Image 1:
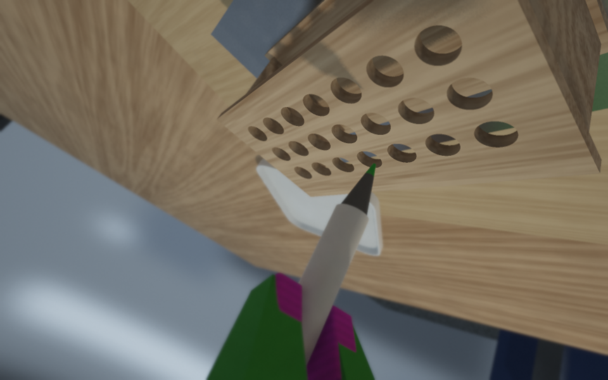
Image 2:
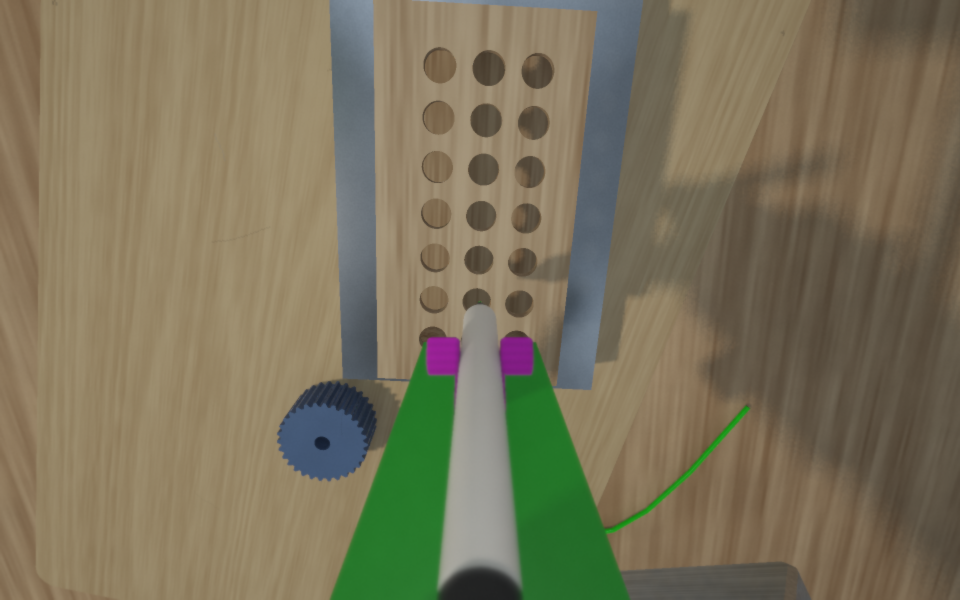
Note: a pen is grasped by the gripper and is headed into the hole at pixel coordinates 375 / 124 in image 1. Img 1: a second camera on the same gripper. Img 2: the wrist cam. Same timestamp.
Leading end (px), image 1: [374, 164]
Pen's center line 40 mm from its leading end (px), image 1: [306, 311]
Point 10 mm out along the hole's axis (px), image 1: [363, 149]
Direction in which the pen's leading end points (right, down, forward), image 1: [0.44, -0.82, 0.37]
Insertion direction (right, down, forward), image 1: [0.44, -0.82, 0.37]
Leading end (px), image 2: [480, 302]
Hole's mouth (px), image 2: [478, 260]
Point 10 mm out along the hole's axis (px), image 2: [478, 267]
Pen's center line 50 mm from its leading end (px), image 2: [480, 379]
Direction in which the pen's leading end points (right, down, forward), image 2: [0.00, -0.30, 0.95]
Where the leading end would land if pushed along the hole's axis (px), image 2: [480, 286]
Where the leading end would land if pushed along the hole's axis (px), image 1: [397, 115]
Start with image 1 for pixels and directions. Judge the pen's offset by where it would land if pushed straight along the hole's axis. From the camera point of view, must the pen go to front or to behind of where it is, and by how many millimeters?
To behind, 7.5 mm
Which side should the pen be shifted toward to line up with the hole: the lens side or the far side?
the far side
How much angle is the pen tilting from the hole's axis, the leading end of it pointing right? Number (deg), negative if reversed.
0
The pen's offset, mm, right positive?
4.5 mm
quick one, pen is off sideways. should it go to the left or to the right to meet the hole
to the left
